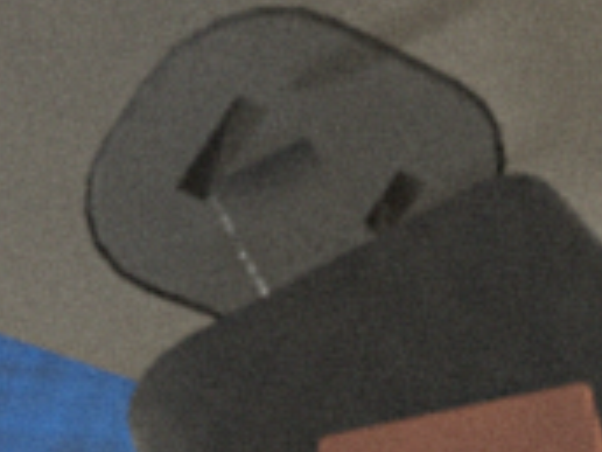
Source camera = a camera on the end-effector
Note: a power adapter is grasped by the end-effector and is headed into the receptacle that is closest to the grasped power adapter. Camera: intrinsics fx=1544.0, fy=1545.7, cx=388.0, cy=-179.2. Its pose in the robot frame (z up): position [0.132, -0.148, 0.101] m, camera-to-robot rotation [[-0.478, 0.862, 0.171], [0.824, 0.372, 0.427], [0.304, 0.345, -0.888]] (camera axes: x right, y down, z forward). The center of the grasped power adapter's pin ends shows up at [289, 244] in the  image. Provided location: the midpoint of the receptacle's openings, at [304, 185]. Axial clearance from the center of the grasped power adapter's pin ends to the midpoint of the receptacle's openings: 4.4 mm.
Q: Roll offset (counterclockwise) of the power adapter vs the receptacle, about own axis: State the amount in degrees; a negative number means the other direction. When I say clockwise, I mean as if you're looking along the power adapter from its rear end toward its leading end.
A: -38

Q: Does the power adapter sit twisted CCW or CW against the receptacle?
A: It sits twisted 38° CW.

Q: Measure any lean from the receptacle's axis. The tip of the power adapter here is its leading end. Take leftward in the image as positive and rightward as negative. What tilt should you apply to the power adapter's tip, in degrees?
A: -5°

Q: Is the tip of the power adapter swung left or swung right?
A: It's swung left.

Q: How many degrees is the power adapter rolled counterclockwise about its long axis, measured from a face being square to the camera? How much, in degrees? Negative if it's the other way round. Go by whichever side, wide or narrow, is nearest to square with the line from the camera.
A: -7

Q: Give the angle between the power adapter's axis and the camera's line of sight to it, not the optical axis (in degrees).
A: 41°

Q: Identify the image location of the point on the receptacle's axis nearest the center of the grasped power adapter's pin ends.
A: [322, 226]

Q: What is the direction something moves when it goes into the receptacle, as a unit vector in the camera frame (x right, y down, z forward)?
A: [-0.30, -0.34, 0.89]

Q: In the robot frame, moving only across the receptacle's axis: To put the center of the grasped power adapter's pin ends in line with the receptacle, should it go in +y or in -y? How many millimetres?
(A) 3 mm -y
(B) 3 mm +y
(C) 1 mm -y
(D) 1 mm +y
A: D

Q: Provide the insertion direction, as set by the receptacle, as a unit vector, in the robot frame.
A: [0.00, 0.00, -1.00]

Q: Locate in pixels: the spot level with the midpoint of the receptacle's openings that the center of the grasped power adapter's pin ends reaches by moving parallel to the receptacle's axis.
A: [272, 203]

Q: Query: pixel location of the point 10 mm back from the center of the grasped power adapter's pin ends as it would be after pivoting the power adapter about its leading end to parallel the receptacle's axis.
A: [335, 352]

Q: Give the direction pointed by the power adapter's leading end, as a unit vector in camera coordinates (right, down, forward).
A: [-0.40, -0.35, 0.85]

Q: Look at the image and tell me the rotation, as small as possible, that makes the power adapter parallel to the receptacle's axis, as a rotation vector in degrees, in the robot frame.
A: [5, 2, 0]
